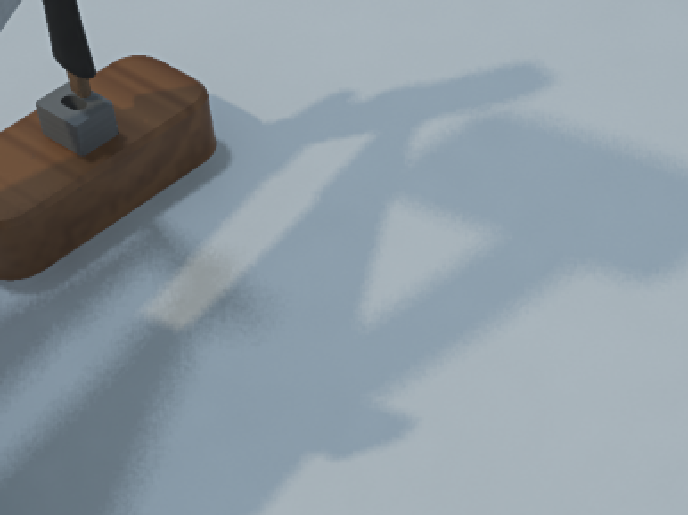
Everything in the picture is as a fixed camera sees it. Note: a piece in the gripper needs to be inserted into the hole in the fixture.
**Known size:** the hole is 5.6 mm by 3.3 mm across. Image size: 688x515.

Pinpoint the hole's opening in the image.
x=73, y=102
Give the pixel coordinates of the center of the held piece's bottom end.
x=81, y=90
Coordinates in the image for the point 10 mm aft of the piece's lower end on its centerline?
x=70, y=48
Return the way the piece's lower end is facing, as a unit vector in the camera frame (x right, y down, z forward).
[0.00, 0.60, 0.80]
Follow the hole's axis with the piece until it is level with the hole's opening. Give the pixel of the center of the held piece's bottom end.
x=82, y=96
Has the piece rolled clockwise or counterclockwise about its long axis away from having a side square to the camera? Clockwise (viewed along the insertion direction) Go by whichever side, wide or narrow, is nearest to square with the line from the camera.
counterclockwise
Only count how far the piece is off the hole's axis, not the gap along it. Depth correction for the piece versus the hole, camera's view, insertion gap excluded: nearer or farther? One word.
nearer
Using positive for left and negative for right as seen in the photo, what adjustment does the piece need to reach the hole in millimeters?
+1.8 mm
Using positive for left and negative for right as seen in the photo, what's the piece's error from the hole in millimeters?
-1.8 mm
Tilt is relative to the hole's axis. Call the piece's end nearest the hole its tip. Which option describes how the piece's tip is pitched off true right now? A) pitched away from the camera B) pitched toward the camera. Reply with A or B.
A
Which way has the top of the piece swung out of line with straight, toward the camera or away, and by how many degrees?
Toward the camera, 5°
